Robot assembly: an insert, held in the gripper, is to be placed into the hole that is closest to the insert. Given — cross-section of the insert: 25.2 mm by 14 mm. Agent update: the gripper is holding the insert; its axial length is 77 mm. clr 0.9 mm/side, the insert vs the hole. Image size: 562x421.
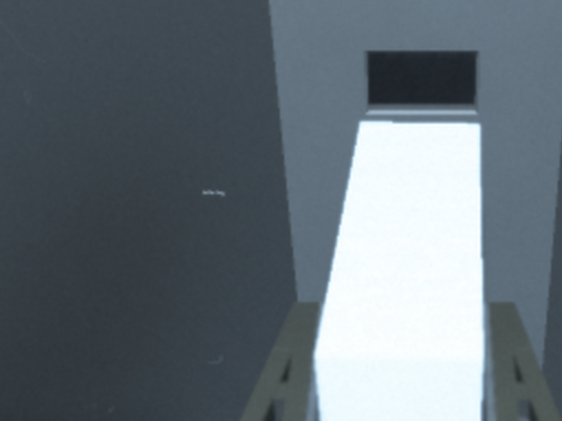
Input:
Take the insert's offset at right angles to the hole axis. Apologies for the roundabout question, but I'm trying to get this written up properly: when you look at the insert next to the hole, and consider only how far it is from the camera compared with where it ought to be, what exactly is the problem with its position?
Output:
It's too close to the camera

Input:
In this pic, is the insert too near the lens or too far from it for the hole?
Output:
Too near

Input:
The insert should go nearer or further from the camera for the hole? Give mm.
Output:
Further, 1.7 mm.

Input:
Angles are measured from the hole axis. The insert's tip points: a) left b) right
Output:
b

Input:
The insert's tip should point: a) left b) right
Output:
a
